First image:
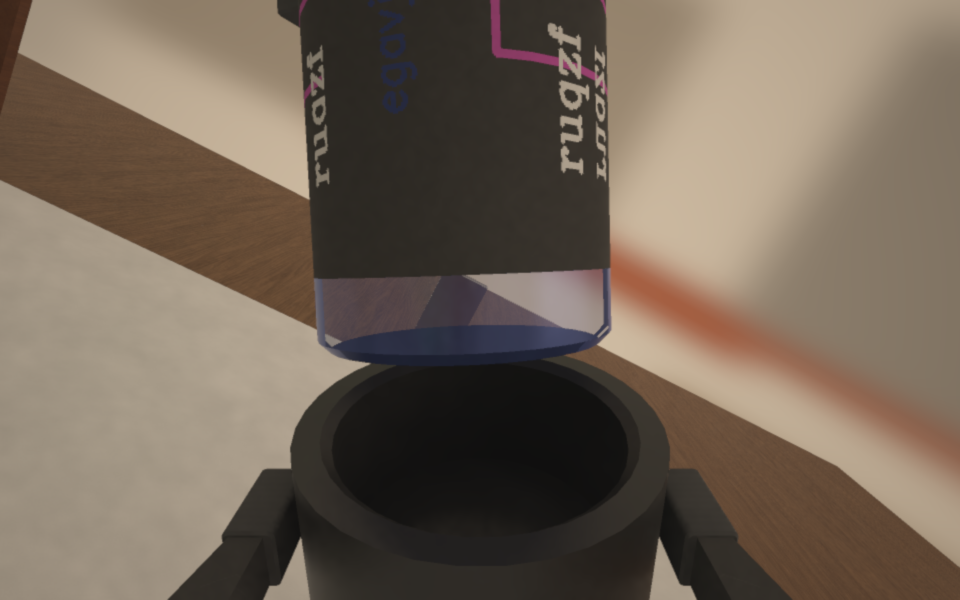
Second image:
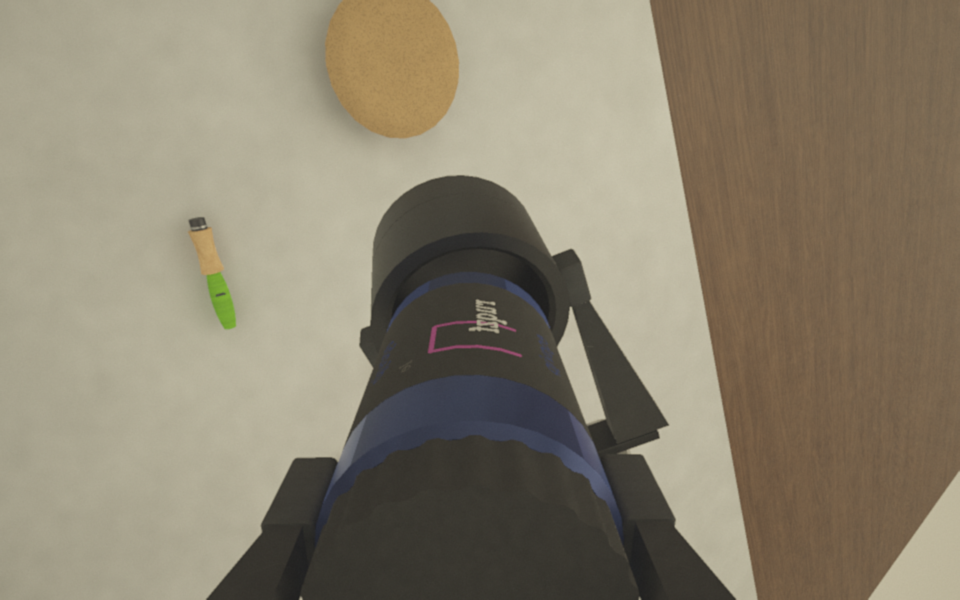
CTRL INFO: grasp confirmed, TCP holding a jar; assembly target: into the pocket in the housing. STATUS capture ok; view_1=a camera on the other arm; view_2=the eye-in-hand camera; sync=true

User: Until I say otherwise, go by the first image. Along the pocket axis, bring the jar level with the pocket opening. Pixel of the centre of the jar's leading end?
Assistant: [466, 412]
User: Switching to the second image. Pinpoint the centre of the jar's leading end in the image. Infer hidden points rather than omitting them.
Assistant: [469, 349]
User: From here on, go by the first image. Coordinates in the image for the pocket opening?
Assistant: [480, 419]
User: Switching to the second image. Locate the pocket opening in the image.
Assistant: [472, 322]
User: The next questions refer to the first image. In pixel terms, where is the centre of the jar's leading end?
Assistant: [465, 340]
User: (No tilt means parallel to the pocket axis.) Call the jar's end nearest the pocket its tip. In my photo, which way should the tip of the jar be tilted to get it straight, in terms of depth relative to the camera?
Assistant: Away from the camera
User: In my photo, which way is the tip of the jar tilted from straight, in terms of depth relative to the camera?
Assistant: Toward the camera
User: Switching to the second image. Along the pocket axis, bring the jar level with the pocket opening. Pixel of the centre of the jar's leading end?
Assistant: [463, 320]
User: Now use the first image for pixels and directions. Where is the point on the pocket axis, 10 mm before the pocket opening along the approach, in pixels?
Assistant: [480, 375]
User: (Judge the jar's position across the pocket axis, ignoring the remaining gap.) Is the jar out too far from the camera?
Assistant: Yes
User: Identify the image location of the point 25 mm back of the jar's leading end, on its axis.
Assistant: [461, 211]
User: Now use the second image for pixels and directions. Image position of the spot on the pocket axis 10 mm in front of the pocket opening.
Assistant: [476, 339]
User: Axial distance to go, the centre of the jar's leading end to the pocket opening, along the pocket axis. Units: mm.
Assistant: 16.3 mm
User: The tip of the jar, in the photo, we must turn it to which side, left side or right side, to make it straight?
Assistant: left
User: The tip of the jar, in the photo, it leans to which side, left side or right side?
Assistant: right
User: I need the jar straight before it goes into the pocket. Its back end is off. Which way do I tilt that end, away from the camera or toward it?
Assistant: Away from the camera.
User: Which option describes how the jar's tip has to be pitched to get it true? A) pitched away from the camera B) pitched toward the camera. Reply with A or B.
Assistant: B
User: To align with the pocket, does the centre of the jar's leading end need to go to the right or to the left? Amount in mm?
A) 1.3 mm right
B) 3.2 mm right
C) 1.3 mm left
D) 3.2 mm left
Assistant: B
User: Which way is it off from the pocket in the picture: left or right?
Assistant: Left
